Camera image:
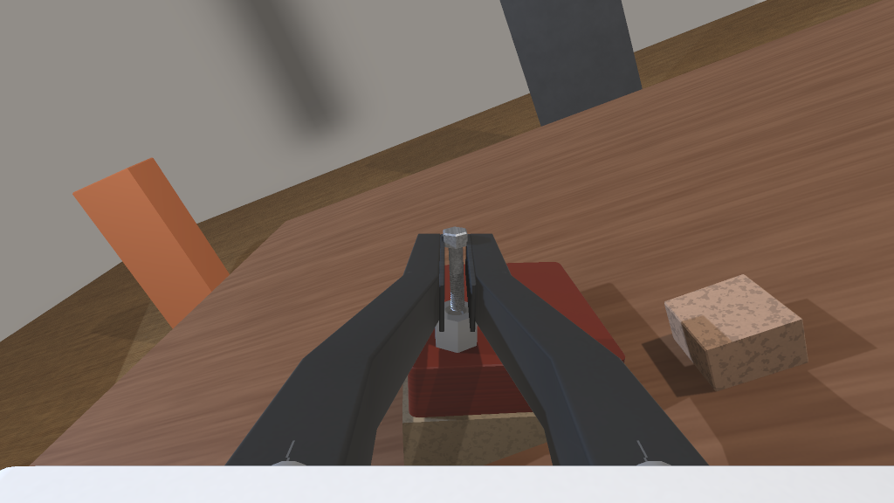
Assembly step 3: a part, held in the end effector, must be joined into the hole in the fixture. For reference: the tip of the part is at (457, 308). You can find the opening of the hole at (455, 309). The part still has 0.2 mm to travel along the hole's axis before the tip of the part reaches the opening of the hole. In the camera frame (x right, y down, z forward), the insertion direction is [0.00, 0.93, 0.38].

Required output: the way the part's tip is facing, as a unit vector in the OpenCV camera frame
[0.04, 0.93, 0.37]
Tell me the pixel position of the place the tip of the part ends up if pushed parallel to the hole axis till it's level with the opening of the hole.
(457, 309)
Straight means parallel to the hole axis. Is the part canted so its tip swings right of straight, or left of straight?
Right
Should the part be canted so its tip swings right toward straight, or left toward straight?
Left
